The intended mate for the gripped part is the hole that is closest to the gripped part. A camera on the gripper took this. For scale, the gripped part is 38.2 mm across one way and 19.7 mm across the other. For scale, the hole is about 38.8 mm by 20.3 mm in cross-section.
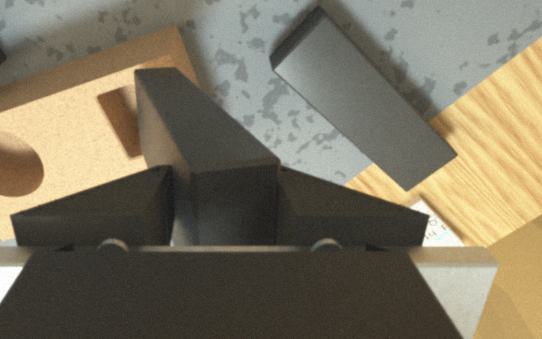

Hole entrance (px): [131, 124]
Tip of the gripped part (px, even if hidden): [158, 109]
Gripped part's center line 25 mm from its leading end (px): [166, 123]
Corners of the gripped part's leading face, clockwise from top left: [135, 71], [174, 69], [178, 144], [143, 147]
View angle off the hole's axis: 30°
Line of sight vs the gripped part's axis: 15°
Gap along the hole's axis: 14.3 mm
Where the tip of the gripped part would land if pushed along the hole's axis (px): [160, 96]
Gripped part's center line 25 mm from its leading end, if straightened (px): [152, 136]

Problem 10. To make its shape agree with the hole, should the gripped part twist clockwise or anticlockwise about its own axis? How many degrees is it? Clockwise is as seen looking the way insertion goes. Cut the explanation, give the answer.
Anticlockwise, 20°

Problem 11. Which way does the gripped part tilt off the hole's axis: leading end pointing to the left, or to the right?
Left

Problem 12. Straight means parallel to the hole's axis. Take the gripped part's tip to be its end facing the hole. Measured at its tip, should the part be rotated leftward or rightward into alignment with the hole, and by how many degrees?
Rightward, 10°

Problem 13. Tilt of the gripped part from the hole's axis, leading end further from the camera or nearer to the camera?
Further

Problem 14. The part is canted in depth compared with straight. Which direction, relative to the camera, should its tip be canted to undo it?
Toward the camera

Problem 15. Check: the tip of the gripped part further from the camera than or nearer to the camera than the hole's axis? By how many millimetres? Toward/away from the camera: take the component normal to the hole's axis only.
Nearer, 19.5 mm

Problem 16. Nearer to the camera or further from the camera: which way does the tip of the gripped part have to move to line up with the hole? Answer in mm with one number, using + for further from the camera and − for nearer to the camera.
+19.5

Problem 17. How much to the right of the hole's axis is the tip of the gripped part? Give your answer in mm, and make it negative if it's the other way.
+10.9

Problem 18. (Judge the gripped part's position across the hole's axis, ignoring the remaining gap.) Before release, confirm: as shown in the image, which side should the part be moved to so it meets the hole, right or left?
Left
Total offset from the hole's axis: 22.4 mm
